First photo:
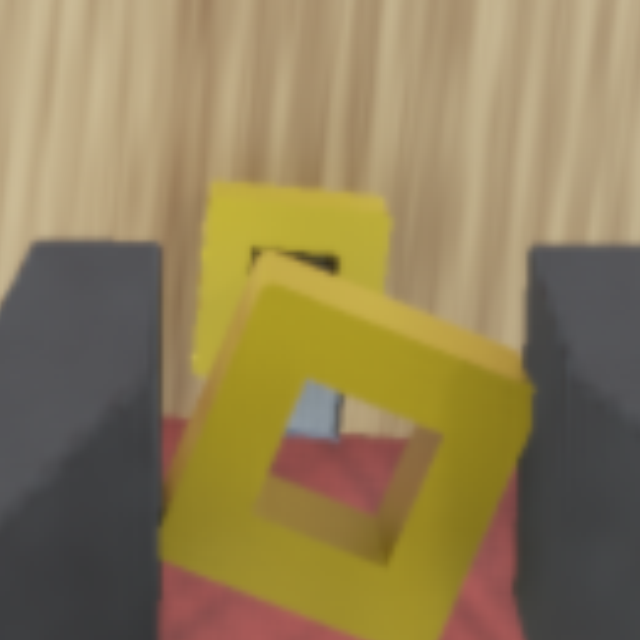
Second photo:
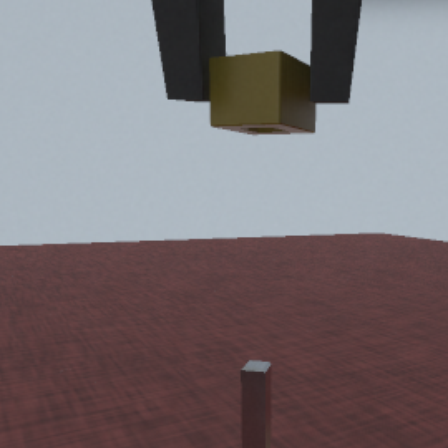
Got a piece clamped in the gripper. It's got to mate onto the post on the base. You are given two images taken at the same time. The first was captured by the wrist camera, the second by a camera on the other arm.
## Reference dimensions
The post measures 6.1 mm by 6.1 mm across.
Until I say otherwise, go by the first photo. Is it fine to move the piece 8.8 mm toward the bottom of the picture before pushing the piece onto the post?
Not yet. Turn the piece 17° anticlockwise, as seen from its tail end. Then make that move, and guide it straight on.
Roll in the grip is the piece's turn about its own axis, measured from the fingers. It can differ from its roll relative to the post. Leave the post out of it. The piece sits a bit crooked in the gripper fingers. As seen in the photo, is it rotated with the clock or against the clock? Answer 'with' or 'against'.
with
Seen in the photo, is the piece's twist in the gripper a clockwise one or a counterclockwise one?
It's a clockwise twist.
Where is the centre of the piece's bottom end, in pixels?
(338, 428)
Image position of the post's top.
(306, 400)
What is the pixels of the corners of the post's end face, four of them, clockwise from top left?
(279, 368), (339, 374), (332, 432), (273, 427)
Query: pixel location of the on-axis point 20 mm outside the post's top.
(313, 453)
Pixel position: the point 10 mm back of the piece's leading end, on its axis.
(344, 463)
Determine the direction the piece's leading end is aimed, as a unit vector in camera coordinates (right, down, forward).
[0.02, -0.20, 0.98]
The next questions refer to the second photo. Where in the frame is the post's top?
(256, 364)
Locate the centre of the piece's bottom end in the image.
(264, 130)
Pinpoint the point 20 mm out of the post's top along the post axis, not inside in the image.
(256, 283)
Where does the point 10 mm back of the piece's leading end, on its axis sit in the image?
(264, 80)
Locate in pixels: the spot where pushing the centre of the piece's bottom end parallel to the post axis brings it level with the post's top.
(263, 352)
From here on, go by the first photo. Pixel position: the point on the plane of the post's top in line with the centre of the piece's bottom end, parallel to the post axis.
(313, 292)
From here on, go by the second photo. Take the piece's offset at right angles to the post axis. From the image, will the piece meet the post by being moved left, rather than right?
Yes
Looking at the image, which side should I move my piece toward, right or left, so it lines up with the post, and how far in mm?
Left, 1.9 mm
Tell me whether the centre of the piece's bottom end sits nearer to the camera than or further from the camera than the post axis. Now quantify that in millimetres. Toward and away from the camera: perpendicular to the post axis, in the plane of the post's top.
Further, 8.6 mm
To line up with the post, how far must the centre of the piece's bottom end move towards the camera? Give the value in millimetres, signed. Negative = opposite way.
+8.6
